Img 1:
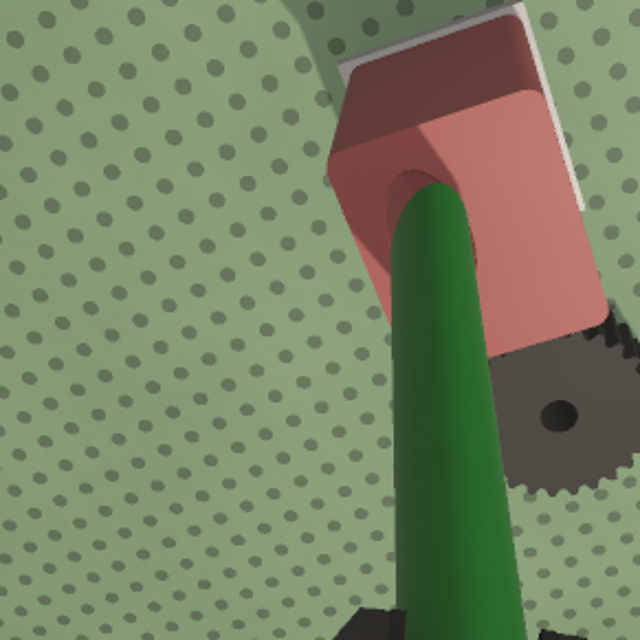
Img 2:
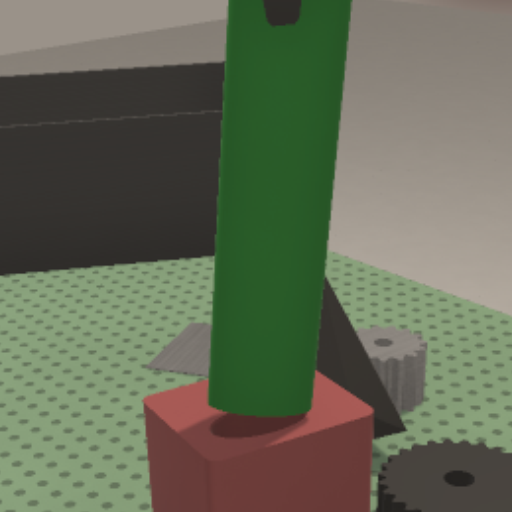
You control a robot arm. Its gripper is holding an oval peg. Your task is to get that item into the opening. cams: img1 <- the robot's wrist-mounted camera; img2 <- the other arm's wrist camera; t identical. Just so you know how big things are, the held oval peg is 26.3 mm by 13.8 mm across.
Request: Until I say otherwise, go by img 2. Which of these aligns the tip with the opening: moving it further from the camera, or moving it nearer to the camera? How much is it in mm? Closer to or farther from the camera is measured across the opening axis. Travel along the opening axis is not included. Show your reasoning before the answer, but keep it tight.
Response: Img 2: tip at (259, 404), opening at (260, 418)
Img 1: tip at (429, 248), opening at (430, 239)
Let g be the gap along the axis, d the offset away from img 2's camera, and s the offset to the right in img 2
s ≈ 0.0 mm
In img 2 it looks 3.5 mm out along the axis: 0.88 g + 0.47 d = 3.5
In img 1 it looks -0.1 mm across the axis (right is positive): 0.99 d - 0.16 s = -0.1
Solving: g = 4.0 mm, d = -0.1 mm
Final answer: Further, 0.1 mm

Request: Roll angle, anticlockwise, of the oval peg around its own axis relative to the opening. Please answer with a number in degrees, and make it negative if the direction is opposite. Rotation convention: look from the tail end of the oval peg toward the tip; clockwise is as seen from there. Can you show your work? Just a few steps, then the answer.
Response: Across its tip, its midline runs from (208, 402) to (310, 407)
Matched to the opening, that would run from (214, 412) to (302, 397)
So it's rolled about 28° clockwise
Final answer: -28

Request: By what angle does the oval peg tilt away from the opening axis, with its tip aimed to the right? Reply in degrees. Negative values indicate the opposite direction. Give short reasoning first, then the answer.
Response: Tip at (259, 404)
50 mm back along its center line: (274, 206)
If it were straight, that would be at (255, 209)
The difference has a component of 19.7 px to the right
At about 4.37 px/mm, that's 19.7 / 4.37 = 4.5 mm
Its tail end leans asin(4.5 / 50) = 5° that way, so its tip points to the left
Final answer: -5

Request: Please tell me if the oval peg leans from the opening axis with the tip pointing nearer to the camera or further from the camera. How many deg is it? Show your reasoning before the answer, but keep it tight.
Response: Tip at (259, 404)
50 mm back along its center line: (274, 206)
If it were straight, that would be at (255, 209)
The difference has a component of 4.2 px further from the camera
At about 1.34 px/mm, that's 4.2 / 1.34 = 3.1 mm
Its tail end leans asin(3.1 / 50) = 4° that way, so its tip points nearer to the camera
Final answer: Nearer, 4°

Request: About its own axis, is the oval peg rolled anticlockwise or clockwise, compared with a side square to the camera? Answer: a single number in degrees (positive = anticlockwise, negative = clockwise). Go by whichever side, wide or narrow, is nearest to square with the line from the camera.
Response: 4
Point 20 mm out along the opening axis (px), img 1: (429, 287)
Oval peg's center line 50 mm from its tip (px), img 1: (442, 422)
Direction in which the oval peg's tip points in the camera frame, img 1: [-0.06, -0.56, 0.82]
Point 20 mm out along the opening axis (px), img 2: (258, 346)
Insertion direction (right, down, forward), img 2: [0.03, 0.86, 0.51]
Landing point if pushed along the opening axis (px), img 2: (260, 419)
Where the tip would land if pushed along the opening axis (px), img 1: (429, 239)

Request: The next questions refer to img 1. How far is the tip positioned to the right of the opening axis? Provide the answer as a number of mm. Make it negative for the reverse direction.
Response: -0.1
